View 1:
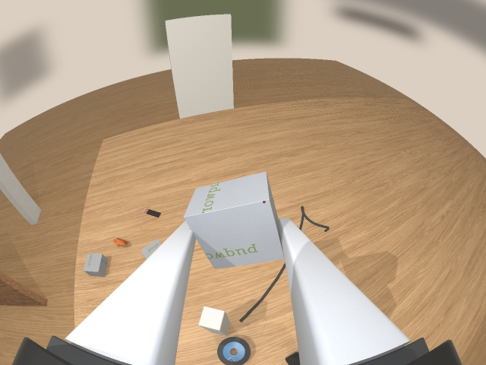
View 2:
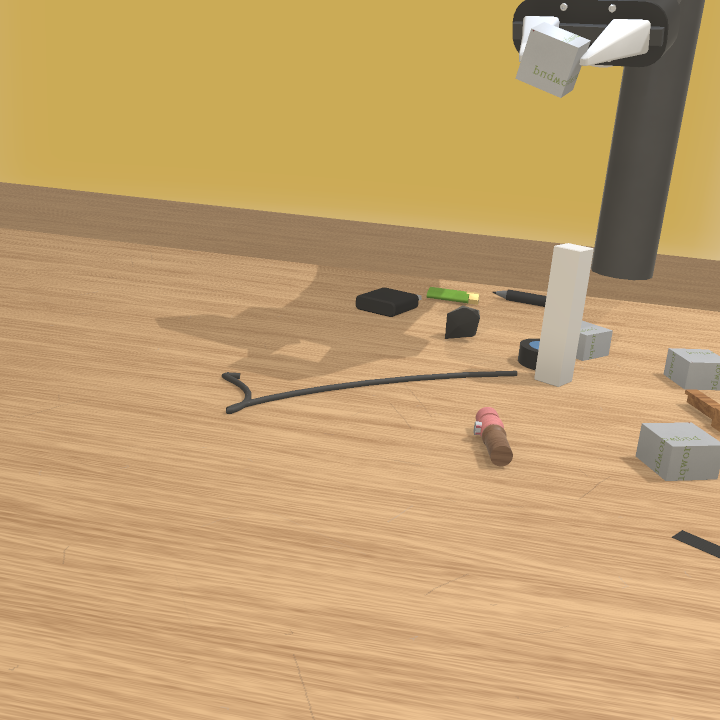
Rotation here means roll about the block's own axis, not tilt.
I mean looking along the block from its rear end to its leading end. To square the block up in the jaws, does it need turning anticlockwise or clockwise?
Clockwise
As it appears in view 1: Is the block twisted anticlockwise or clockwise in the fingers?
Anticlockwise
